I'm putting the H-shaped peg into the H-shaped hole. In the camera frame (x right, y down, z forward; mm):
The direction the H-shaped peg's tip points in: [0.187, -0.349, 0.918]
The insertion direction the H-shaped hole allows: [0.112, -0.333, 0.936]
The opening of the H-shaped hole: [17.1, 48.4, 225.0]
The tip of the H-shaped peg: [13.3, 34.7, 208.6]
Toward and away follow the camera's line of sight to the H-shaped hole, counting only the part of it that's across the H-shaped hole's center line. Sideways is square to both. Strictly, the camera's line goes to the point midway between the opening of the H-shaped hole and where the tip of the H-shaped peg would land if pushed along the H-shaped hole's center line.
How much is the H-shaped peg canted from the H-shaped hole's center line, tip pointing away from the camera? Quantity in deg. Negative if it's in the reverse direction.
-1
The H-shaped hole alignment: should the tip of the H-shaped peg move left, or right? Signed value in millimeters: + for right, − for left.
+3.5
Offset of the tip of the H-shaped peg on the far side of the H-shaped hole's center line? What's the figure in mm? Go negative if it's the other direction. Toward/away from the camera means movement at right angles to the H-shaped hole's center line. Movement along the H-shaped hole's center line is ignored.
-18.3
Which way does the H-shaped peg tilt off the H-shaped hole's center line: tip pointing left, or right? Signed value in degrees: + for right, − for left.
+4
